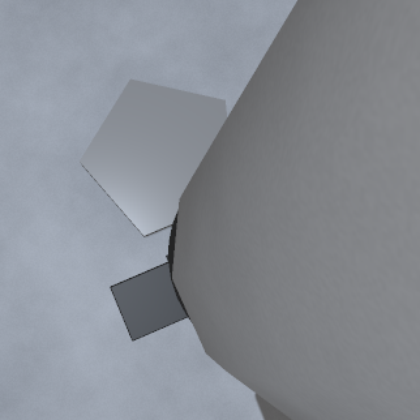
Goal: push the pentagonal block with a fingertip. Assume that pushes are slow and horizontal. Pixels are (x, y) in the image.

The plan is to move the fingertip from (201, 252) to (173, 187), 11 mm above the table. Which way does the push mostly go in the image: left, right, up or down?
up

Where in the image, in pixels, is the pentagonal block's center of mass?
(162, 157)

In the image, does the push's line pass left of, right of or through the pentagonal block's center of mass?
Through it

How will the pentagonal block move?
It slides along with almost no turn.
